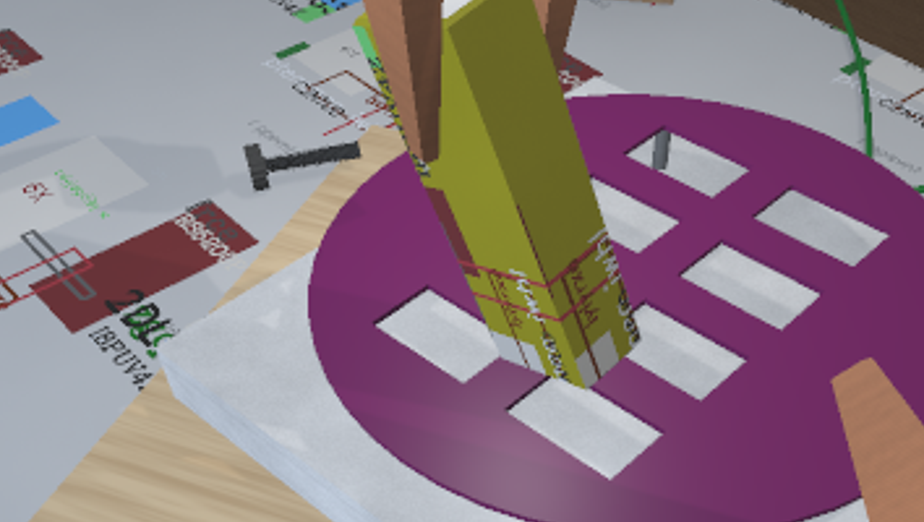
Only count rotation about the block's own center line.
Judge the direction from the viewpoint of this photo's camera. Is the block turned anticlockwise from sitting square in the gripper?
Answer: Yes
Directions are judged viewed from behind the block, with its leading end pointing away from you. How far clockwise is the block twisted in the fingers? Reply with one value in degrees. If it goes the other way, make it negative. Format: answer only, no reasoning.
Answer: -6
